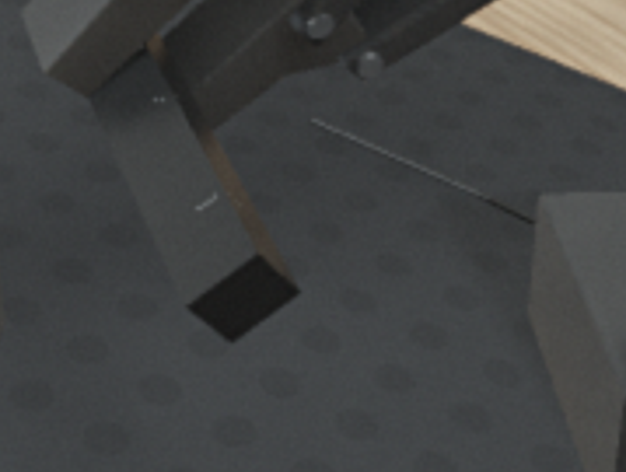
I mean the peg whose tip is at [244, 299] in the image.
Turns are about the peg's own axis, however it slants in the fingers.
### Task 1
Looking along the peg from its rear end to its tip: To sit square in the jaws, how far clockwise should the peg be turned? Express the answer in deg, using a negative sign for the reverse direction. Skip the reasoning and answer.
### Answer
8.8
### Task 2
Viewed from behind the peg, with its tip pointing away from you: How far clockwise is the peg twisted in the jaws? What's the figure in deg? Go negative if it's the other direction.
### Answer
-8.8
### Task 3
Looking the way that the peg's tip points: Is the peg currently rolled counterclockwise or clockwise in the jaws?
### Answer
counterclockwise
